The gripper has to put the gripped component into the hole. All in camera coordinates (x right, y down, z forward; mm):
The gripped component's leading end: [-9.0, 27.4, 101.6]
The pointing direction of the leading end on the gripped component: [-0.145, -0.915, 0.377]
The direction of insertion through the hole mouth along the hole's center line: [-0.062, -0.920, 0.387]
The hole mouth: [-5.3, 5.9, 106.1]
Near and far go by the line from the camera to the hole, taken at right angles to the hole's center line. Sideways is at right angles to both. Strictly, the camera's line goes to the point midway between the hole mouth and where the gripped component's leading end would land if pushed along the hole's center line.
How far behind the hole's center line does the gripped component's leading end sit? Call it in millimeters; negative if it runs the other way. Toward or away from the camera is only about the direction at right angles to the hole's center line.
4.5
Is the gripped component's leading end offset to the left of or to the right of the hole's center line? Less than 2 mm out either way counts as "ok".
left
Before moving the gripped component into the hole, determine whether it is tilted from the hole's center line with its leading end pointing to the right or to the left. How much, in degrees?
left, 5 degrees
